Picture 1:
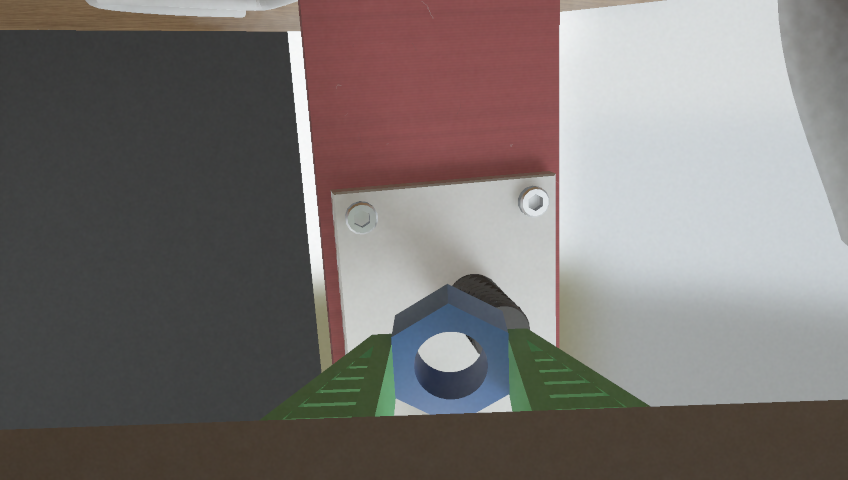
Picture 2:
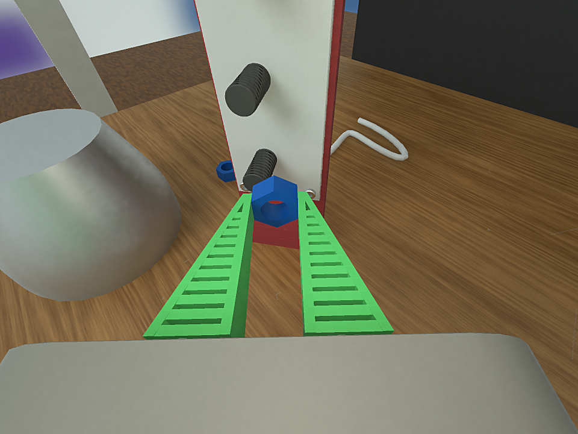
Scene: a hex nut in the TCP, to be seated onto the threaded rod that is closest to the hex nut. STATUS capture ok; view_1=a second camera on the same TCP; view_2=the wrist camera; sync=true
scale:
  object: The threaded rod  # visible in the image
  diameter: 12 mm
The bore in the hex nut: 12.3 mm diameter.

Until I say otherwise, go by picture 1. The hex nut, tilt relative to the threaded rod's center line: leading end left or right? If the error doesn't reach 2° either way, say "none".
right
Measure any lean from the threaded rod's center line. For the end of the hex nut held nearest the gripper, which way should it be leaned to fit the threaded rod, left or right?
right
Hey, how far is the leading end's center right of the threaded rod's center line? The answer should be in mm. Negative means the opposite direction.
-10.9
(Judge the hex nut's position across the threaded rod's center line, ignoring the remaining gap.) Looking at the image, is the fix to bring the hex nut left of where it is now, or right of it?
The fix is to bring it right.
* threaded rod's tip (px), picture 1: x=501, y=333
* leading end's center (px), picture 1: x=449, y=341
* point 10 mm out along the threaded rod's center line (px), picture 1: x=519, y=354
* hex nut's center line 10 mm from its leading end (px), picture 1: x=450, y=365
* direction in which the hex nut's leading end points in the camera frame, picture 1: [0.02, -0.26, 0.97]
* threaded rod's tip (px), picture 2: x=254, y=184
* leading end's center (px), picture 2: x=275, y=194
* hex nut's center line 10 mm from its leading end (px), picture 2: x=275, y=210
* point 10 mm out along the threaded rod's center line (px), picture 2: x=247, y=199
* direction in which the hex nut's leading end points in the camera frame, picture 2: [-0.01, -0.74, 0.67]
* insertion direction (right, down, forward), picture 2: [0.21, -0.73, 0.65]
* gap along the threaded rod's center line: 3.3 mm
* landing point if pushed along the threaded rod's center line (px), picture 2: x=277, y=189
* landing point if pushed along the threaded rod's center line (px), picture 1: x=445, y=334
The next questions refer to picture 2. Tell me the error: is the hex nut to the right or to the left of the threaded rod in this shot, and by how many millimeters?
To the right, 10.6 millimeters
